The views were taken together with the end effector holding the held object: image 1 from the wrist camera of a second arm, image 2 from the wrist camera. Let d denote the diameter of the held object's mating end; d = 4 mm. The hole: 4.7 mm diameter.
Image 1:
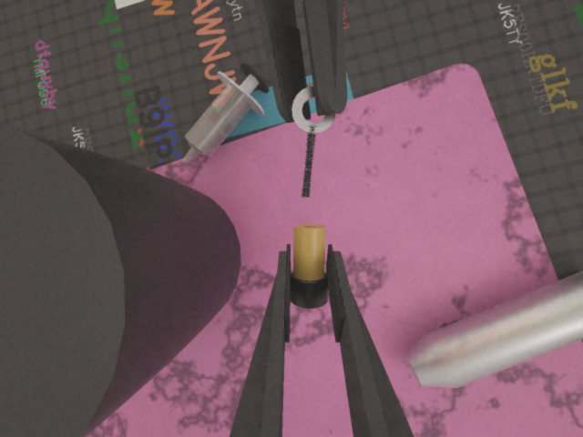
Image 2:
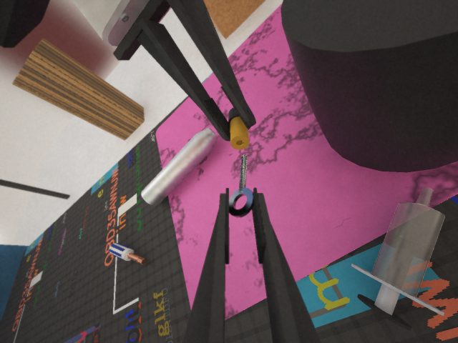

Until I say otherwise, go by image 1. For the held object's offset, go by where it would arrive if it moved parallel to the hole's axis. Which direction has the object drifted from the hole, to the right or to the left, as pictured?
It has drifted to the left.
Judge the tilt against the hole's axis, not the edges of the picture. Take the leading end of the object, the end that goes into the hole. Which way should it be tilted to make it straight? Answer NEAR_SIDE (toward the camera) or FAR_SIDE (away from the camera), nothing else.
NEAR_SIDE
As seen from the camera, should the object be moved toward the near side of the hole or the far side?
near
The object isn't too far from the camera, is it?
Yes, it is.
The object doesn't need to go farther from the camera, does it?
No, it doesn't.
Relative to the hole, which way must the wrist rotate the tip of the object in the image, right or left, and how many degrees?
Right, 5.3 degrees
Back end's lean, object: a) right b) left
a
